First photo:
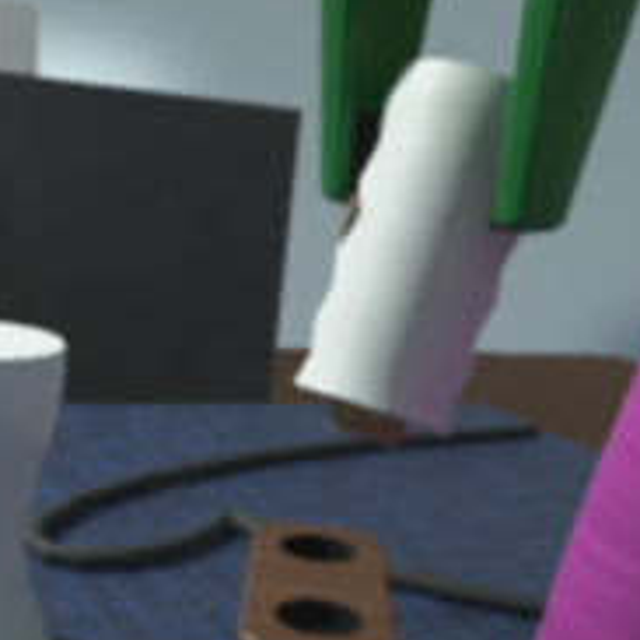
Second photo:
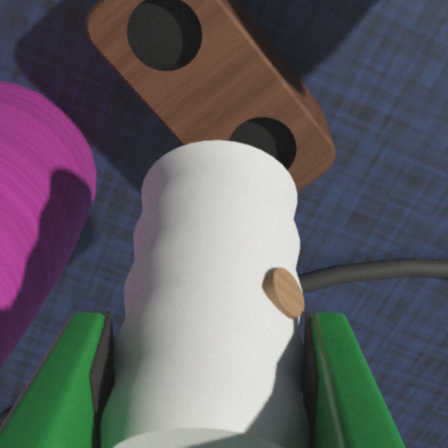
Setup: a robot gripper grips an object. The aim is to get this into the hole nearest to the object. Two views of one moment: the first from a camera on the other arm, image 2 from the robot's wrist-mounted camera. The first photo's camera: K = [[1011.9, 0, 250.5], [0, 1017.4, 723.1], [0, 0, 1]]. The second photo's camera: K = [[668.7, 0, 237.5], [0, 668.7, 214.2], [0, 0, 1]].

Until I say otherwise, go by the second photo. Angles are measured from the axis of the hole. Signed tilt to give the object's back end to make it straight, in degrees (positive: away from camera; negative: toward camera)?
-18°
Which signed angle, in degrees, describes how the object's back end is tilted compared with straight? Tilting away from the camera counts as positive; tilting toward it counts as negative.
+18°
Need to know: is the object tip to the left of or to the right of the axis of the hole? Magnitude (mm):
Left, 10 mm
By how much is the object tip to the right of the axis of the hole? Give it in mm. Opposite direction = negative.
-10
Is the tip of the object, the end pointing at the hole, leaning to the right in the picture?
Yes
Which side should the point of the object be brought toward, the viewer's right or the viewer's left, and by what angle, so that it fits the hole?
The viewer's left, 2°
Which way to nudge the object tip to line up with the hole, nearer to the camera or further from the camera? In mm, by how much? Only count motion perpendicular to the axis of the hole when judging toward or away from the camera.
Further, 5 mm
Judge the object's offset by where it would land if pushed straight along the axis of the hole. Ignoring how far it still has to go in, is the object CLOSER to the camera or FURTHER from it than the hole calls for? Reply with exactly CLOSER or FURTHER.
CLOSER
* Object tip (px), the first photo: [361, 437]
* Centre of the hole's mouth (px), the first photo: [318, 548]
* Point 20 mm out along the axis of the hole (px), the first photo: [330, 463]
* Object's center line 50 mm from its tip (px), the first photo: [449, 185]
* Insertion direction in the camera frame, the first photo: [-0.10, 0.86, 0.51]
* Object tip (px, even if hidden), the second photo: [220, 182]
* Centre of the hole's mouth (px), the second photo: [261, 149]
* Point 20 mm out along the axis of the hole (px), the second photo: [264, 182]
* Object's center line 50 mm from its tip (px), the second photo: [208, 383]
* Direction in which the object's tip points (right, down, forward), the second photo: [0.02, -0.72, 0.70]
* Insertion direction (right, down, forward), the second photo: [0.00, -0.47, 0.88]
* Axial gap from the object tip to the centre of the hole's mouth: 29 mm
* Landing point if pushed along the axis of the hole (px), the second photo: [223, 134]
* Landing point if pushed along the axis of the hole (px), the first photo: [341, 566]
